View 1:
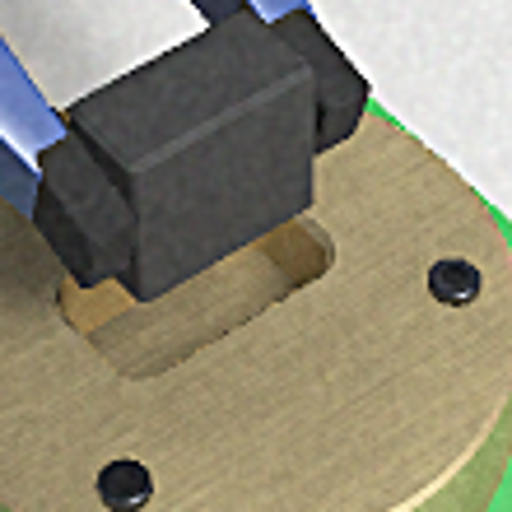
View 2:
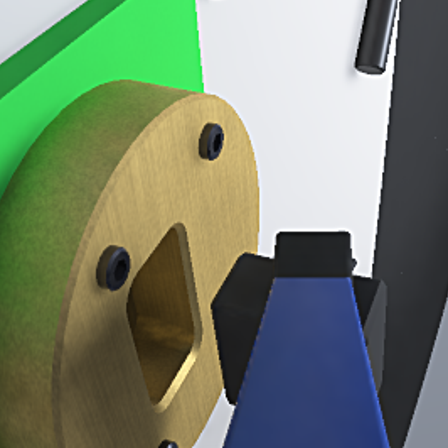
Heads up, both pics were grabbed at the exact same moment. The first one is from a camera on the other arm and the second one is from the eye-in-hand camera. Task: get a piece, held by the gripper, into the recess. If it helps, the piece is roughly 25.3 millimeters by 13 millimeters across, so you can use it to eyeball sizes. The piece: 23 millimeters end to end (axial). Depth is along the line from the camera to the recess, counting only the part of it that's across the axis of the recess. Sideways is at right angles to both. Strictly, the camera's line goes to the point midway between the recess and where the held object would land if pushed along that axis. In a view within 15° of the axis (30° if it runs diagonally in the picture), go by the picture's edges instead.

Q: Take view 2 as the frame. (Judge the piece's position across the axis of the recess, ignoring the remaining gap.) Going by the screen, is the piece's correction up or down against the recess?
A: The correction is down on the screen.
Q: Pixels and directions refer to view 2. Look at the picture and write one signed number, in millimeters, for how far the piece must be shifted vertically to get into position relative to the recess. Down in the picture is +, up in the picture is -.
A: +1.5 mm
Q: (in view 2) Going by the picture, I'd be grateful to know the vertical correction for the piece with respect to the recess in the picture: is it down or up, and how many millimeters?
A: Down, 1.5 mm
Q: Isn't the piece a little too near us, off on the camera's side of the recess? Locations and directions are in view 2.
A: No
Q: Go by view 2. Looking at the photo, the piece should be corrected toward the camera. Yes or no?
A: Yes
